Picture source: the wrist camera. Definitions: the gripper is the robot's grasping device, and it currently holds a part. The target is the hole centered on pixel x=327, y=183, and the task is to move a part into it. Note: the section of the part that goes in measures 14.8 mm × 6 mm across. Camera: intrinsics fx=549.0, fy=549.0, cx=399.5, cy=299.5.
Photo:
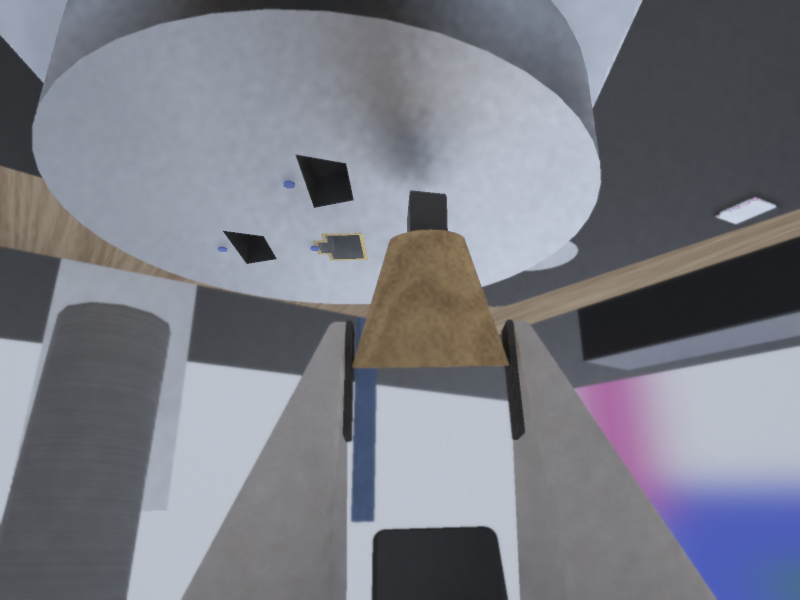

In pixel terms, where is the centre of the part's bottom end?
[425, 203]

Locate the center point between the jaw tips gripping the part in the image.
[428, 325]

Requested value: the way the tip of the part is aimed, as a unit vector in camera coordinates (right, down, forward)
[-0.02, -0.99, 0.12]

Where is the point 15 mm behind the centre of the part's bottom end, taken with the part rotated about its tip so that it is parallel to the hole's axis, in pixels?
[427, 286]

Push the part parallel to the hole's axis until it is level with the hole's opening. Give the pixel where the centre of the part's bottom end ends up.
[425, 179]

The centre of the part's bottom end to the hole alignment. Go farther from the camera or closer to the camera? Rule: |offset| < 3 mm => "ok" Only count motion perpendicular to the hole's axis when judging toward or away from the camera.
ok

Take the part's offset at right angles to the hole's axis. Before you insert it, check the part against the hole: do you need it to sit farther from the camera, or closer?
Farther

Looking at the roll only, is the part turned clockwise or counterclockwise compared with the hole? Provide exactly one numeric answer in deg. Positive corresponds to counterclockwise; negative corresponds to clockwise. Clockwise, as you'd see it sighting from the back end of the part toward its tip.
-2

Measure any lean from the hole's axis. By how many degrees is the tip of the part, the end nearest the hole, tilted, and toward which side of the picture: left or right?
2° to the left

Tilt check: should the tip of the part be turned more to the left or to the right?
right

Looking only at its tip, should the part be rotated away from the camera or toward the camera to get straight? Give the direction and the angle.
Away from the camera, 12°

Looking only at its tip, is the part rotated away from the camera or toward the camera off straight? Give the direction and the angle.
Toward the camera, 12°

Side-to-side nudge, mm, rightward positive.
-16.8 mm
